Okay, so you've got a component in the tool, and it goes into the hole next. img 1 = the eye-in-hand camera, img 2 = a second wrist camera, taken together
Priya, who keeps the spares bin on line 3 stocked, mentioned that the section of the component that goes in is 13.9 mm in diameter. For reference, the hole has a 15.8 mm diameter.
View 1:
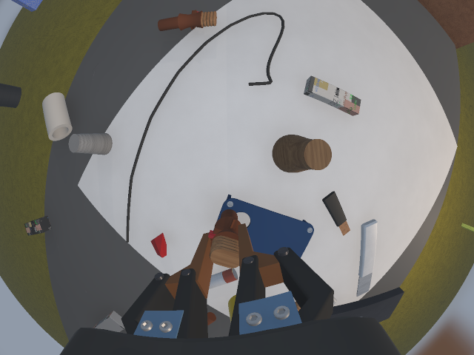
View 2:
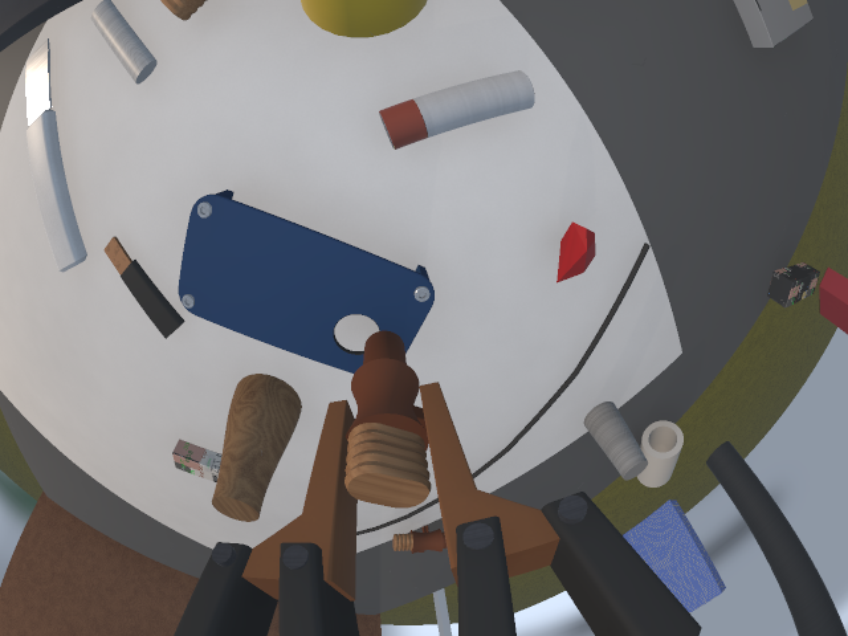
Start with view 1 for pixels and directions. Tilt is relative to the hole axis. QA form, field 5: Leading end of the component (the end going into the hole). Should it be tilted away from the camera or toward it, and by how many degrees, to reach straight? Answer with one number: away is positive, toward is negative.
4°

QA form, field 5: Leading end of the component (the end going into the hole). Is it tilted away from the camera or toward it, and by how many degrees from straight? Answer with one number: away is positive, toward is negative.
-4°

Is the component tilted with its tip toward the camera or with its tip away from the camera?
It's tilted 4° with its tip toward the camera.

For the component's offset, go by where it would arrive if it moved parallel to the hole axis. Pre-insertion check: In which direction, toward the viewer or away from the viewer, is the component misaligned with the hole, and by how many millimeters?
Toward the viewer, 4 mm

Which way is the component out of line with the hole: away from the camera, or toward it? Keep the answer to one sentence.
It is out of line toward the camera.

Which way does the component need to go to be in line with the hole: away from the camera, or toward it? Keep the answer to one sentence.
It needs to go away from the camera.

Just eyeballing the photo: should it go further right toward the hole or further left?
It should go further right.

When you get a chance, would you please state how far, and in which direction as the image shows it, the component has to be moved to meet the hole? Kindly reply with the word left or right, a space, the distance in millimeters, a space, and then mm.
right 10 mm

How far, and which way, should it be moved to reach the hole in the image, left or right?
10 mm right
